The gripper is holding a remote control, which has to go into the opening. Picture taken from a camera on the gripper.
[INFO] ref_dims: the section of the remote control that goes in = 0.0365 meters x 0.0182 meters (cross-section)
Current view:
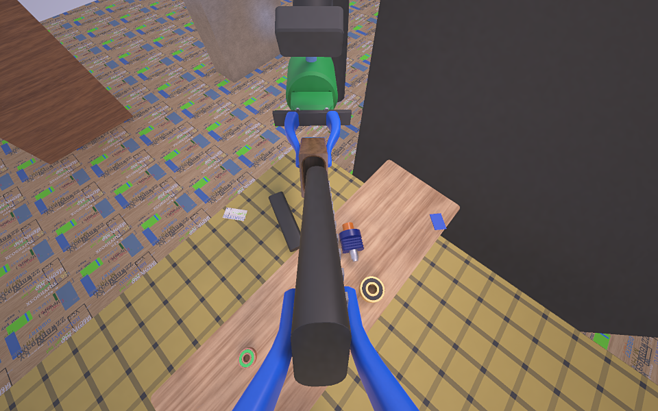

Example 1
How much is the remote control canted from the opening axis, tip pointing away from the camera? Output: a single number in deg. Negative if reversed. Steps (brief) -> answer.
If it were straight, the remote control would be seen about 27° from end-on
It's seen about 23° from end-on
Its tail end leans 27 - 23 = 4° towards the camera, so its tip points away from the camera
So: 4
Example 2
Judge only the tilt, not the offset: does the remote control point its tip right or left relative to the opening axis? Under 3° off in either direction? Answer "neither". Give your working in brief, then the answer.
Tip at (316, 186)
50 mm back along its center line: (317, 215)
If it were straight, that would be at (318, 219)
The difference has a component of 0.6 px left
At about 1.46 px/mm, that's 0.6 / 1.46 = 0.4 mm
Its tail end leans asin(0.4 / 50) = 0° that way
So: neither
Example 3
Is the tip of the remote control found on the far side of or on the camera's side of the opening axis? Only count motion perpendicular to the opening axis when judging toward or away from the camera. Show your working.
Tip at (316, 186), opening at (314, 176)
Gap along the axis ≈ 11.7 mm
Pushed straight in, it lands at (316, 180)
Its miss has a component of 3.5 px away from the camera
Scale that way ≈ 0.99 px/mm
Offset = 3.5 / 0.99 = 3.5 mm
So: far side
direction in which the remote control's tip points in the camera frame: [-0.04, -0.47, 0.88]
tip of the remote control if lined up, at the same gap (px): (314, 182)
